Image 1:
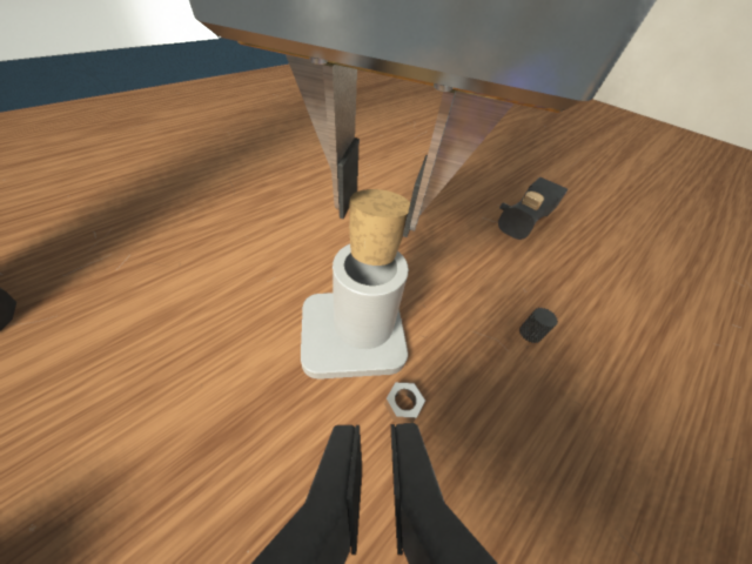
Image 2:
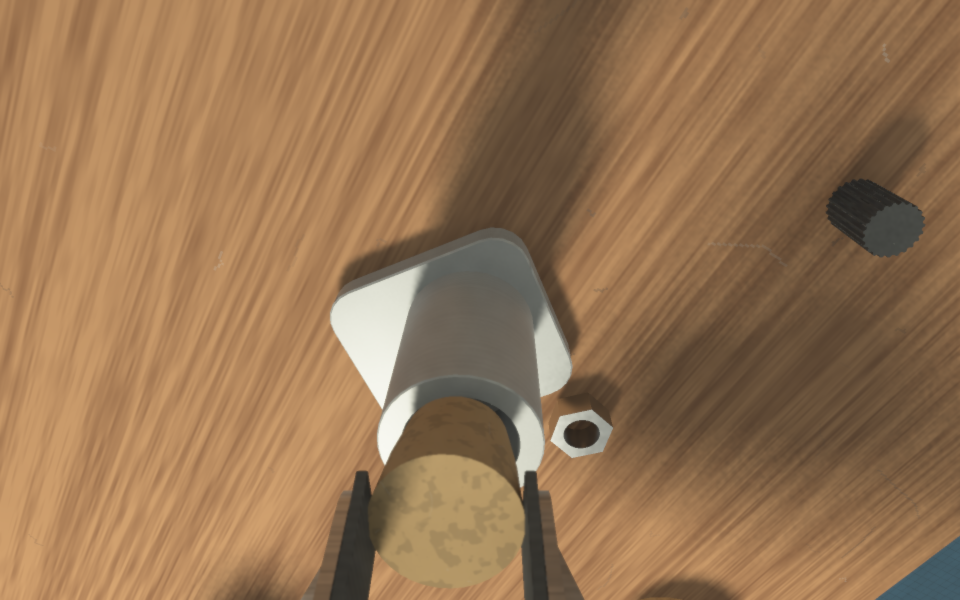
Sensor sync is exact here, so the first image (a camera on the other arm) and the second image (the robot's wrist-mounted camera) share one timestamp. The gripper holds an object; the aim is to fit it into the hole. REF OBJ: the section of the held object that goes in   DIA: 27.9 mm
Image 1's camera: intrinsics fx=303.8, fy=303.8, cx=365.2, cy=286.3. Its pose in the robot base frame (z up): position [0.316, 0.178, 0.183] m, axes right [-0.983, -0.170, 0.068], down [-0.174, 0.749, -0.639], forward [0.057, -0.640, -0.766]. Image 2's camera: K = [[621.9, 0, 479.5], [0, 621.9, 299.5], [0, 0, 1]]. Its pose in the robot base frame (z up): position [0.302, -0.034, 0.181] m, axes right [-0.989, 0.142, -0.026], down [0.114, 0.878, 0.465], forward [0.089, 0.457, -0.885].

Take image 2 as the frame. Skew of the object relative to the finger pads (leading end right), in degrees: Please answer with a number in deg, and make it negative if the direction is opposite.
2
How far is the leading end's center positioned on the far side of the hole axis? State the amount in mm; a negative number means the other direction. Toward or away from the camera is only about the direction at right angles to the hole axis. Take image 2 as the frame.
-4.9
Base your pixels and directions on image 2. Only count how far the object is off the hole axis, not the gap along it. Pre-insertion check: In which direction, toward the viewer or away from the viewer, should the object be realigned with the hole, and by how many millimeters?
Away from the viewer, 4.9 mm
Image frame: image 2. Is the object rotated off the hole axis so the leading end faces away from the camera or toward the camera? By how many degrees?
Away, 10 degrees
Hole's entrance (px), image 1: [370, 265]
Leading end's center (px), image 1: [373, 251]
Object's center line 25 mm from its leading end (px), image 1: [379, 208]
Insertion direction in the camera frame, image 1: [-0.07, 0.64, 0.77]
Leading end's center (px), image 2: [456, 443]
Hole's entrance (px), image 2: [460, 445]
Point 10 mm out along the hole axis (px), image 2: [458, 475]
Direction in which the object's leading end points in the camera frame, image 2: [0.03, -0.31, 0.95]
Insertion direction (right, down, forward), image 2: [0.03, -0.47, 0.88]
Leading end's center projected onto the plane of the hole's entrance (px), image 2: [457, 429]
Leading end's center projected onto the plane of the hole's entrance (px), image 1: [372, 258]
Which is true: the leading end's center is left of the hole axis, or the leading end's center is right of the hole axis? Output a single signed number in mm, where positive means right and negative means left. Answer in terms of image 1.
0.4
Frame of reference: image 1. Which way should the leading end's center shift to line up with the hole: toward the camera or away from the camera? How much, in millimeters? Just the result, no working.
Toward, 5.0 mm
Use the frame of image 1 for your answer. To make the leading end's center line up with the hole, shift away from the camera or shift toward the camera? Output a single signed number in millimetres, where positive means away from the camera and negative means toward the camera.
-5.0
